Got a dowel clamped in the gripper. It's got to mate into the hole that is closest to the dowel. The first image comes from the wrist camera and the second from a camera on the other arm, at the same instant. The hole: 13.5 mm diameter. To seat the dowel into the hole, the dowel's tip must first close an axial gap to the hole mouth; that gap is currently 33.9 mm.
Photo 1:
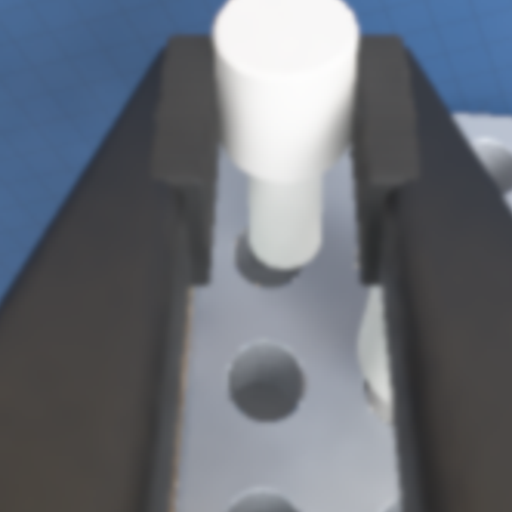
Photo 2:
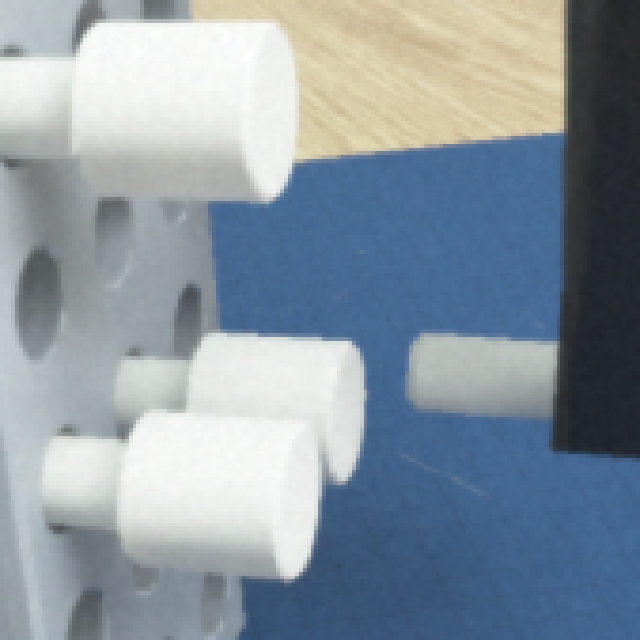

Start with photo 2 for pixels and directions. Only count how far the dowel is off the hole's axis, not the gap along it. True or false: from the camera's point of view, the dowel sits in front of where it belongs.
False

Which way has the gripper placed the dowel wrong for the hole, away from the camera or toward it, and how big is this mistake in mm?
Away from the camera, 2.1 mm.

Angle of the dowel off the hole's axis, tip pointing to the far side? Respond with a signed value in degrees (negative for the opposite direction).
-7
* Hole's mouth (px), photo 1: [266, 380]
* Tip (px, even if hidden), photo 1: [285, 242]
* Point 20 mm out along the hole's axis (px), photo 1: [277, 318]
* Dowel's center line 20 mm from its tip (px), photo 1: [285, 155]
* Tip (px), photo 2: [410, 371]
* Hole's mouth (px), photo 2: [190, 328]
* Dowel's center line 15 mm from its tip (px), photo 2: [513, 378]
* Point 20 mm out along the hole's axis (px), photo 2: [317, 336]
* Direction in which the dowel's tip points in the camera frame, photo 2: [-0.98, -0.08, 0.18]
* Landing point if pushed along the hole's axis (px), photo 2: [193, 357]
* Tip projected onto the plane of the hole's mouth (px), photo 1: [266, 352]

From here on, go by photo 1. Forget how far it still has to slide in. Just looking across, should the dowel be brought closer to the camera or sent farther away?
closer

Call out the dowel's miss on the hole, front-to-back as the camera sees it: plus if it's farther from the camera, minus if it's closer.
+4.7 mm
